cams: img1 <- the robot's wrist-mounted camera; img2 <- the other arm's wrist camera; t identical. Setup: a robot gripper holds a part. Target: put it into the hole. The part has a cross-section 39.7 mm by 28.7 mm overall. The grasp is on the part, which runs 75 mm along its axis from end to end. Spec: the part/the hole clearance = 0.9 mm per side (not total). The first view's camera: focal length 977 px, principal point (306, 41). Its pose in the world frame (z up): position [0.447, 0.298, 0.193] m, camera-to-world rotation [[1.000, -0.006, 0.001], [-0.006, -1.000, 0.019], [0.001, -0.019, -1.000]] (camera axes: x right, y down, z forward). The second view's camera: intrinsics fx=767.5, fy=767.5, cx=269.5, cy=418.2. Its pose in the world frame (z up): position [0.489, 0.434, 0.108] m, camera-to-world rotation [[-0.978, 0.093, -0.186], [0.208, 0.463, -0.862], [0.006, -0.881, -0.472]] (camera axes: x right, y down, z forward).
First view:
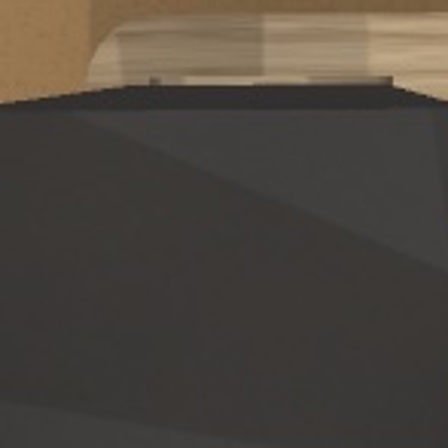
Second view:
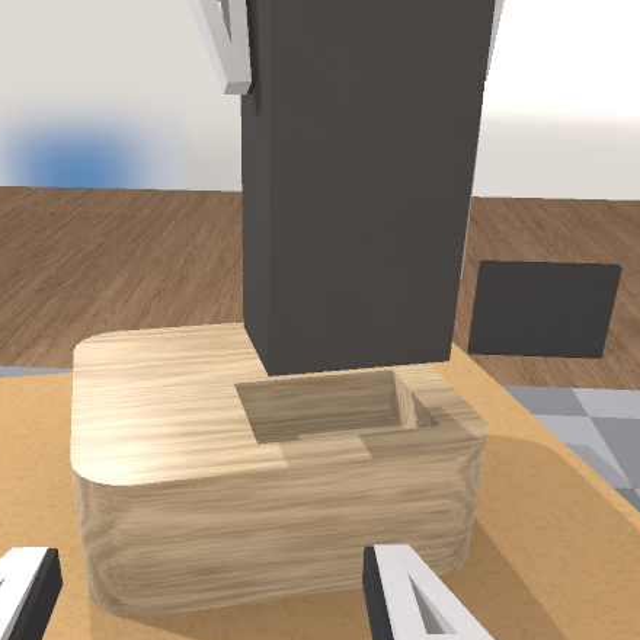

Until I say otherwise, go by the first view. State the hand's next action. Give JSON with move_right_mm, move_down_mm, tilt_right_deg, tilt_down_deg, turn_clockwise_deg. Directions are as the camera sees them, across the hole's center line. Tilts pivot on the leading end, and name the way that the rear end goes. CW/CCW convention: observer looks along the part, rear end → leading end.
{"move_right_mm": 1.6, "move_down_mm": -0.1, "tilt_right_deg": 0, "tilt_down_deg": 0, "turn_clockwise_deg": 0}
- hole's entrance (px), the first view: (271, 166)
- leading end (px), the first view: (258, 177)
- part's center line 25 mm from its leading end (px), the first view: (249, 200)
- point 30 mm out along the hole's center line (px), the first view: (264, 189)
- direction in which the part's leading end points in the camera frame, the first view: [0.00, 0.02, 1.00]
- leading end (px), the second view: (341, 343)
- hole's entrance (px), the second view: (331, 403)
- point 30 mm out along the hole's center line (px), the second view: (338, 279)
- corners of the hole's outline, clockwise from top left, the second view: (233, 383), (393, 369), (440, 425), (257, 444)
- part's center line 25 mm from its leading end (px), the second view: (347, 232)
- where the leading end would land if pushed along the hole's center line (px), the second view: (338, 402)
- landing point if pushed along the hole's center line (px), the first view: (262, 167)

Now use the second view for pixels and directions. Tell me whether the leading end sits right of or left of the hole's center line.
right

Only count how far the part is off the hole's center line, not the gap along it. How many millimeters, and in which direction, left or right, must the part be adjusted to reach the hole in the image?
1.4 mm, left
